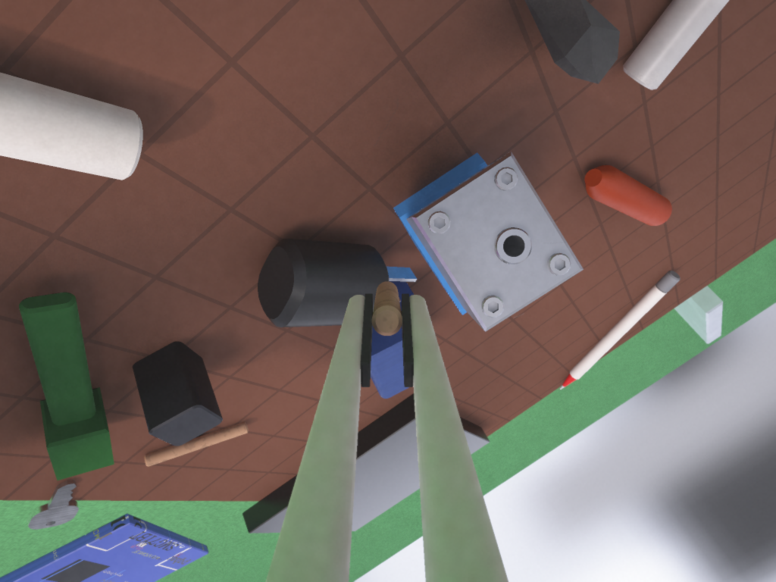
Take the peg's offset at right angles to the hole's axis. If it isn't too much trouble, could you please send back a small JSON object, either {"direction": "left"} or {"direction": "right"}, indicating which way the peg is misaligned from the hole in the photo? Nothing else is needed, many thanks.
{"direction": "left"}
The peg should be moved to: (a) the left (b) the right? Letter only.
b
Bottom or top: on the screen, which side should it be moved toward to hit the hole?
top
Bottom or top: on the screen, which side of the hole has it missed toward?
bottom
